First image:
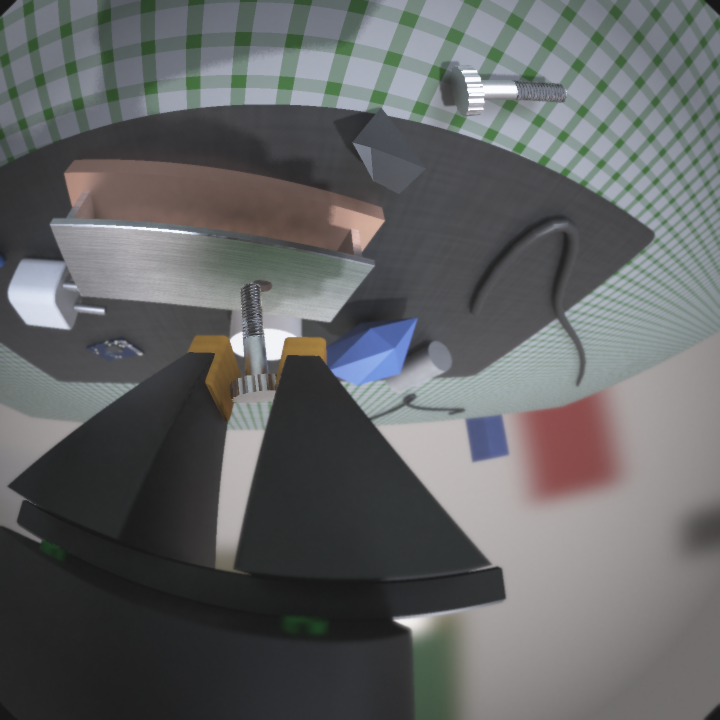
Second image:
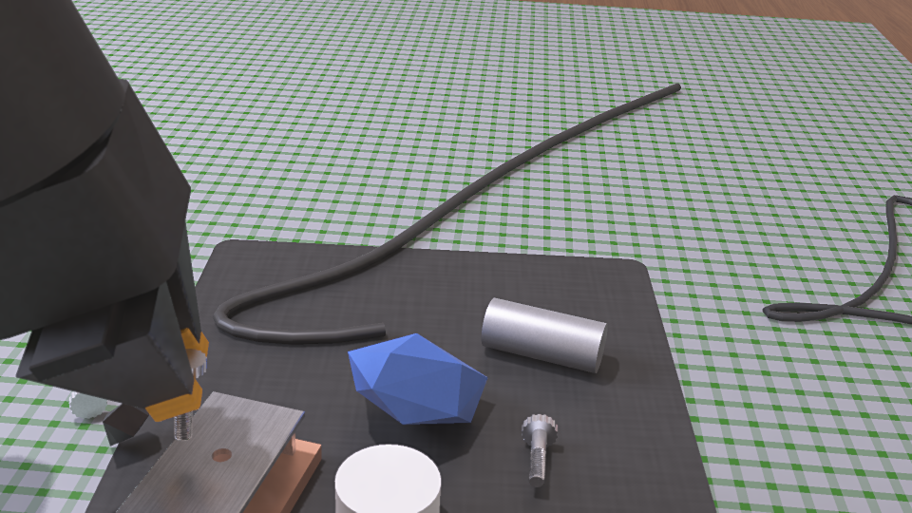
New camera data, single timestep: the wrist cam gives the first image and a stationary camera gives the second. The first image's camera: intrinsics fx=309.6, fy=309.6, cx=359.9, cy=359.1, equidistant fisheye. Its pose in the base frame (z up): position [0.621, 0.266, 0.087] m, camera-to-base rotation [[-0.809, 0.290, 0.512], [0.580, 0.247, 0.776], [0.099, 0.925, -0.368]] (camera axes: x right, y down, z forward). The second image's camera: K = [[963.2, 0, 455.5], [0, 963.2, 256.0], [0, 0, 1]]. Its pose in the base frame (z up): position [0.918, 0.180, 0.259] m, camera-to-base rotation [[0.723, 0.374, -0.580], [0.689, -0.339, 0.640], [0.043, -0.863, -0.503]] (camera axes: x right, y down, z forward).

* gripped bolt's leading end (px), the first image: (250, 287)
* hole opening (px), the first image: (261, 285)
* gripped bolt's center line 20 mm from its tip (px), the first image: (255, 355)
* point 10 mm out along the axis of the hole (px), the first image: (260, 311)
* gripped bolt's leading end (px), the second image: (183, 436)
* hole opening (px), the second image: (221, 455)
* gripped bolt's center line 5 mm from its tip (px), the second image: (183, 424)
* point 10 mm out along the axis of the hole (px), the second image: (219, 433)
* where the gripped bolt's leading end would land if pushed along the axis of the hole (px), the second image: (185, 457)
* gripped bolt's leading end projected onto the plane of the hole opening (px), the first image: (253, 262)
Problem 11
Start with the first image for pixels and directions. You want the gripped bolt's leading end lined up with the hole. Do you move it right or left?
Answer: right
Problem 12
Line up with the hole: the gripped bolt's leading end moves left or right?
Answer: right
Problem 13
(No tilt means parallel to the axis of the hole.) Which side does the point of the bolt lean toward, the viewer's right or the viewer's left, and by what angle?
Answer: The viewer's left, 7°
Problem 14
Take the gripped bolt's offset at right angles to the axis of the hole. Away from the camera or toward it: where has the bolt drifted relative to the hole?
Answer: Toward it
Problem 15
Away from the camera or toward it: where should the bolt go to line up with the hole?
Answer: Away from it
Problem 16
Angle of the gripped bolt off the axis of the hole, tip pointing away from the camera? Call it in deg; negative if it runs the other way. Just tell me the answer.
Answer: -4
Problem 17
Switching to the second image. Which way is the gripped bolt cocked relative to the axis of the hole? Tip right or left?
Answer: left
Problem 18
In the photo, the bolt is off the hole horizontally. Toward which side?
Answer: The left side
